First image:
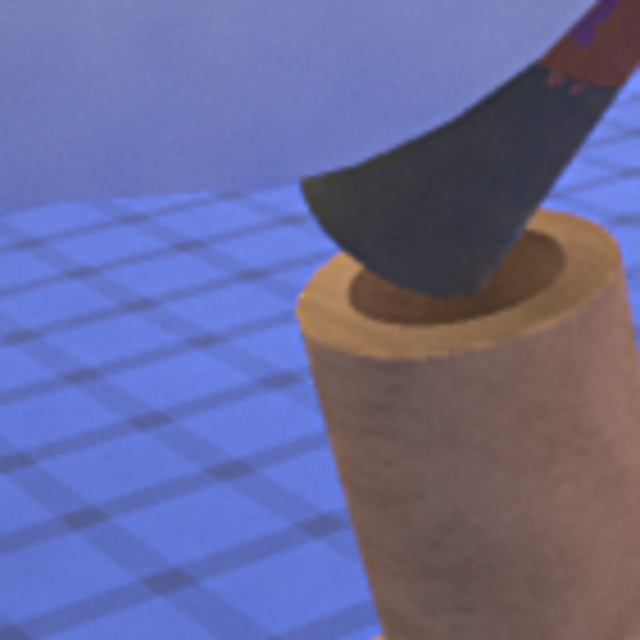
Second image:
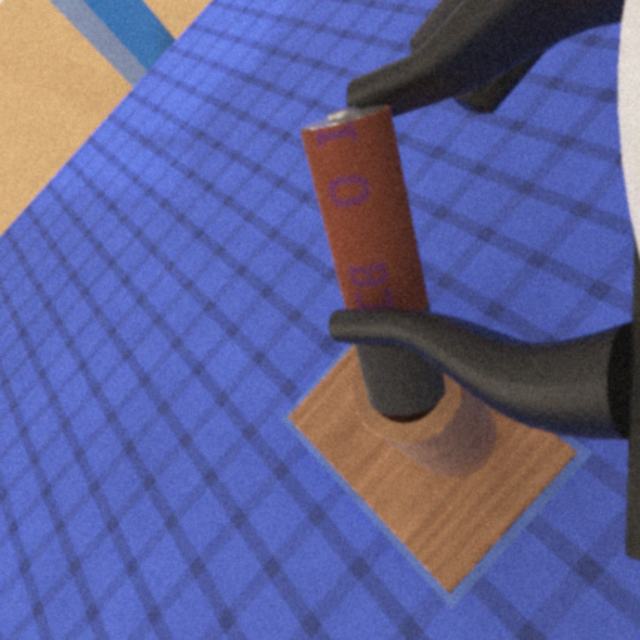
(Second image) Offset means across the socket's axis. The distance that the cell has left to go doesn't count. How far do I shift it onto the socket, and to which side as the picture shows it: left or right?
1.7 mm to the left
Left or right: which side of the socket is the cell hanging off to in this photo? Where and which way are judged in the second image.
right
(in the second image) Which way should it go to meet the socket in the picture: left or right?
Left
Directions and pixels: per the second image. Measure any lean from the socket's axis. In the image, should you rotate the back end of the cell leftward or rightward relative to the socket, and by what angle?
Leftward, 4°
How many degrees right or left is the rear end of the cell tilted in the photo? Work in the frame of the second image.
4° right.
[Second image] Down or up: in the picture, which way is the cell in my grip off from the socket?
down
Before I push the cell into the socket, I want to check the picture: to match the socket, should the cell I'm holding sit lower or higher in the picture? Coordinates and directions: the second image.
higher
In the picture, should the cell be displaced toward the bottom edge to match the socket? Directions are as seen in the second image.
No
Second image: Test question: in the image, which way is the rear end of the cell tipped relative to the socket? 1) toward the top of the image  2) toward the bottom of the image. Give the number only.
1
